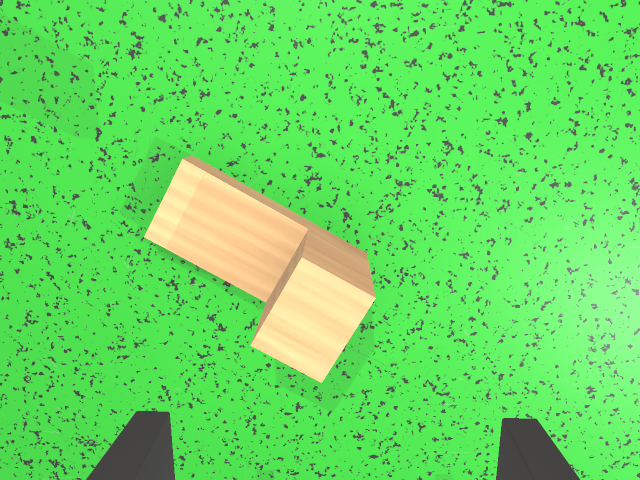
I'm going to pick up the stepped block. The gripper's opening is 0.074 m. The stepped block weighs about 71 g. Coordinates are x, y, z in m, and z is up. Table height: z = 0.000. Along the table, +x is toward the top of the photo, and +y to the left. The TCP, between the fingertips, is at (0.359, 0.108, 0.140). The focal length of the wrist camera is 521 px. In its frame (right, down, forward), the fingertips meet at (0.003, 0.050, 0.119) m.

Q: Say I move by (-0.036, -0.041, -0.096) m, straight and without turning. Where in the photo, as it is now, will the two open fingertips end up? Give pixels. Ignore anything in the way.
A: (344, 384) and (521, 387)

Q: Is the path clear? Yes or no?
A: No

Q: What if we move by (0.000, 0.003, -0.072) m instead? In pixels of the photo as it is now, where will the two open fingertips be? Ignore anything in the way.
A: (224, 328) and (429, 331)
